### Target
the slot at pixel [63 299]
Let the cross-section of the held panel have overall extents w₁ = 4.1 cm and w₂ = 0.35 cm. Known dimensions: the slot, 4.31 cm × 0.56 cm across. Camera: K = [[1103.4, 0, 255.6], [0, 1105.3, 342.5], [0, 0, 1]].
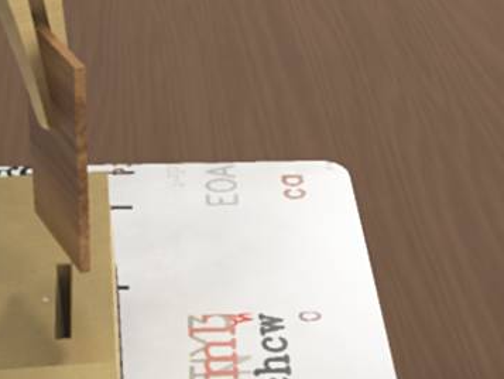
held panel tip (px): (61, 241)
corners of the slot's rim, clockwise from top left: (55, 263), (71, 262), (70, 337), (54, 338)
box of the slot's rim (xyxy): [54, 262, 71, 338]
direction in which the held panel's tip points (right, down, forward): [-0.08, 0.75, 0.66]
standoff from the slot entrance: 15.8 mm
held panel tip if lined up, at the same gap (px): (58, 262)
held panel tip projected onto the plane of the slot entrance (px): (66, 277)
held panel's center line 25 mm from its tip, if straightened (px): (54, 180)
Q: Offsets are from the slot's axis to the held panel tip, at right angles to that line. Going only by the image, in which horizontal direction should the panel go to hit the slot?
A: Leftward
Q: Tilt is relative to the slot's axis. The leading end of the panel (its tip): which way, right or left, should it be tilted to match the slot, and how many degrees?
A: Right, 3.3°
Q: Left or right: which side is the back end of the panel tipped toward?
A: Right
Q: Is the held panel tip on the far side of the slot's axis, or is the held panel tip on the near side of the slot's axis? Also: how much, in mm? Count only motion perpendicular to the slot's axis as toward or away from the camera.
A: far side, 12.9 mm
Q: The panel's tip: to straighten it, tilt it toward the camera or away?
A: Toward, by 1.6°.
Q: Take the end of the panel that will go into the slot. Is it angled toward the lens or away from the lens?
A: Away from the lens
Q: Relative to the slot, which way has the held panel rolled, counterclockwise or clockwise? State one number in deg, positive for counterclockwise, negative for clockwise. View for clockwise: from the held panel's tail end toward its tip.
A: 23.8
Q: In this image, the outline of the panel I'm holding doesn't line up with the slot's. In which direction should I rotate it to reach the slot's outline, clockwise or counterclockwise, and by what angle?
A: Clockwise, 23.8°.
